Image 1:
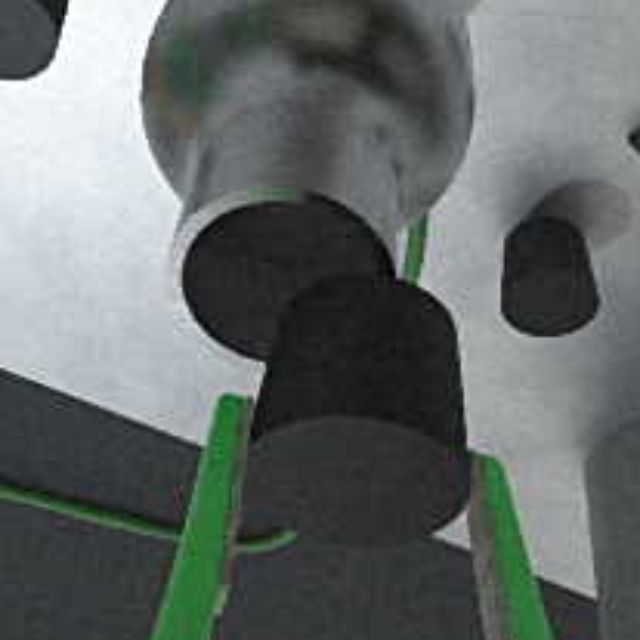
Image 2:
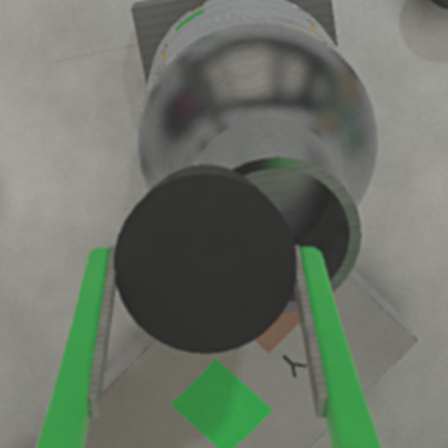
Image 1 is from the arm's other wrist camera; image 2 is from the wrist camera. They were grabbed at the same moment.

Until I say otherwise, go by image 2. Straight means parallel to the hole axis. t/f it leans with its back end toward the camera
true
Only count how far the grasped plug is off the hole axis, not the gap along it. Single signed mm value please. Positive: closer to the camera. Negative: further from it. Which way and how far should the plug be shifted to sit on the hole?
-4.1
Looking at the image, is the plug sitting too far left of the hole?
Yes
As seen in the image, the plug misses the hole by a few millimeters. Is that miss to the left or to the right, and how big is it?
To the left, 12.9 mm
